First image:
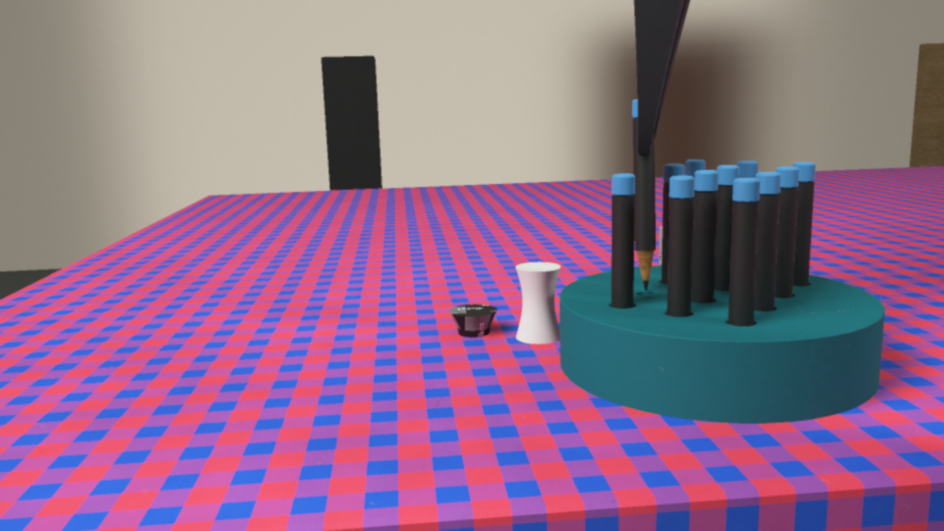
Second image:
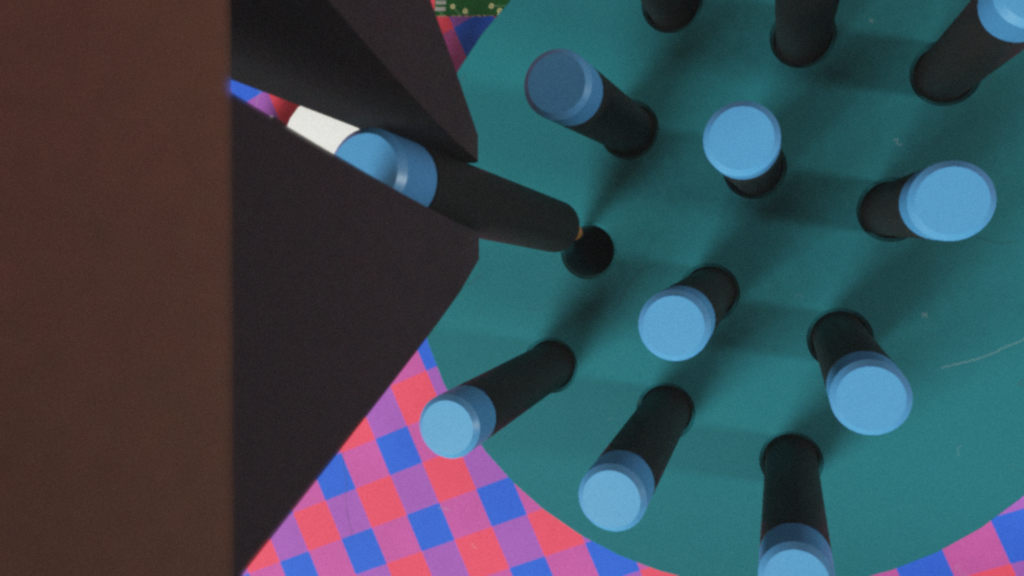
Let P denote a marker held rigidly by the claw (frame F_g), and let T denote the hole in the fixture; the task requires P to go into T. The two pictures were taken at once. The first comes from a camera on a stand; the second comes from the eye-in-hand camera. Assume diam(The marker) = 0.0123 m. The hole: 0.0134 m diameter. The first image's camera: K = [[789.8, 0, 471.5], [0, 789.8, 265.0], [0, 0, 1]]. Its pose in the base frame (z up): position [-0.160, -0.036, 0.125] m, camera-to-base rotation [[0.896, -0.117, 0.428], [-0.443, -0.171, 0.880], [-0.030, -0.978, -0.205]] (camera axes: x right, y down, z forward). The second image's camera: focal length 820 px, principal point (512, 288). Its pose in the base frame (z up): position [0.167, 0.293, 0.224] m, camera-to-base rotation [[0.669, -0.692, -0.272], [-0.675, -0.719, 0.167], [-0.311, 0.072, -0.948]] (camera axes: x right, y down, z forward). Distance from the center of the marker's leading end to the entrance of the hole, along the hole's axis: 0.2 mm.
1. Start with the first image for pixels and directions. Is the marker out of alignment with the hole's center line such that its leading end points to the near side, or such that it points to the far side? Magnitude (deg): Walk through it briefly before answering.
If it were straight, the marker would be seen about 76° from end-on
It's seen about 82° from end-on
Its rear end leans 82 - 76 = 6° to the far side, so its leading end points to the near side
Answer: 6 degrees to the near side
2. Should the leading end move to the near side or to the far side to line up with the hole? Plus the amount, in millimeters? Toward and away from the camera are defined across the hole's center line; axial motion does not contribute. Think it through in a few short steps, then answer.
The first image: leading end at (646, 290), hole at (648, 292)
The second image: leading end at (581, 234), hole at (588, 250)
Let g be the gap along the axis, d the offset away from the first image's camera, and s the offset to the right in the first image
s ≈ -1.3 mm
In the first image it looks 1.3 mm out along the axis: 0.97 g + 0.24 d = 1.3
In the second image it looks -4.5 mm across the axis (down is positive): -1.0 d + 0.02 s = -4.5
Solving: g = 0.2 mm, d = 4.5 mm
Answer: 4.5 mm to the near side
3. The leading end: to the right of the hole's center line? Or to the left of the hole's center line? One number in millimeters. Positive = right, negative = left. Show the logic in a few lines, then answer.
Leading end at (646, 290), hole at (648, 292)
Gap along the axis ≈ 0.2 mm
Pushed straight in, it lands at (646, 290)
Its miss has a component of 2.3 px left
Scale that way ≈ 1.74 px/mm
Offset = 2.3 / 1.74 = 1.3 mm
Answer: -1.3
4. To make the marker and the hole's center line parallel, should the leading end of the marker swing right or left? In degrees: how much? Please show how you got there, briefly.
Leading end at (646, 290)
50 mm back along its center line: (644, 205)
If it were straight, that would be at (647, 206)
The difference has a component of 2.6 px left
At about 1.76 px/mm, that's 2.6 / 1.76 = 1.5 mm
Its rear end leans asin(1.5 / 50) = 2° that way, so its leading end points right
Answer: 2 degrees left
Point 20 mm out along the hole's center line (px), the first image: (648, 259)
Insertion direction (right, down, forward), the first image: [0.03, 0.98, 0.20]
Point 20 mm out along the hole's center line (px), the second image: (570, 252)
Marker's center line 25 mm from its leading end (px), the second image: (553, 226)
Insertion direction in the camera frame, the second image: [0.31, -0.07, 0.95]
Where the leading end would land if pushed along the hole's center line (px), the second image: (581, 234)
